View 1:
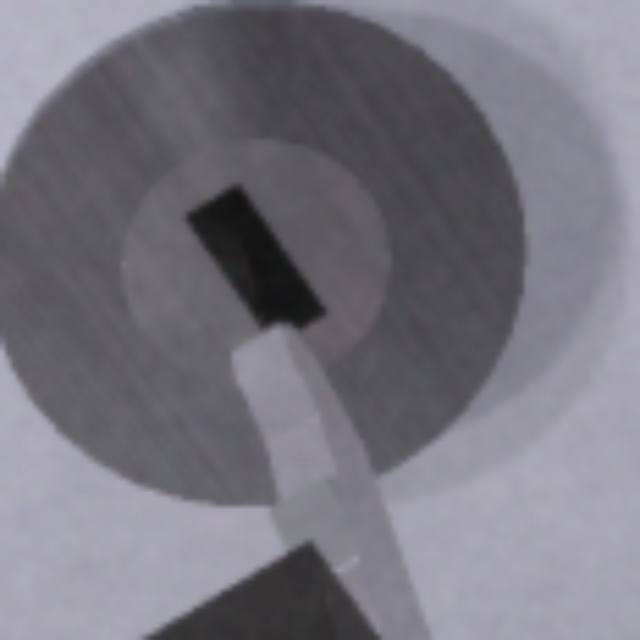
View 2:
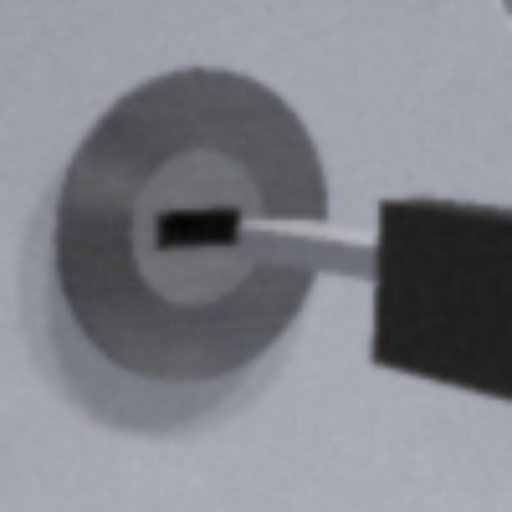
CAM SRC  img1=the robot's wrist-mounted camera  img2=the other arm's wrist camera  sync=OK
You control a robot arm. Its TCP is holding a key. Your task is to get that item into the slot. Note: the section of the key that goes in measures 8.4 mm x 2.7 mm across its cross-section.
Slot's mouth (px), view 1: [256, 265]
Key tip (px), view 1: [282, 360]
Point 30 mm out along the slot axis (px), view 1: [369, 623]
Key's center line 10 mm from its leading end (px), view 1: [317, 476]
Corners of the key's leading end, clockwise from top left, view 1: [244, 354], [292, 326], [319, 365], [272, 393]
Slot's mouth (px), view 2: [198, 228]
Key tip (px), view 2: [258, 235]
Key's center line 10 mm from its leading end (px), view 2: [326, 246]
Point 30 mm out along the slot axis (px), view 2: [401, 261]
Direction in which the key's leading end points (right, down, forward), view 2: [-0.39, -0.24, 0.89]
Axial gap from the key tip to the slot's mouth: 9.8 mm
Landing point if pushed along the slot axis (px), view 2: [198, 226]
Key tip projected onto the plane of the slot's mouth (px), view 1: [252, 266]

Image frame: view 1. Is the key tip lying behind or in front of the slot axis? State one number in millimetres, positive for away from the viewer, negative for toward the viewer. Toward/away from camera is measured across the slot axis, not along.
0.0

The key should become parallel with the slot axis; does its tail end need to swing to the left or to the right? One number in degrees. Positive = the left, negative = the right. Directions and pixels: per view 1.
-0.2

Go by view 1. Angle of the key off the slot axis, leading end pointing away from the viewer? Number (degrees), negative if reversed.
0.0
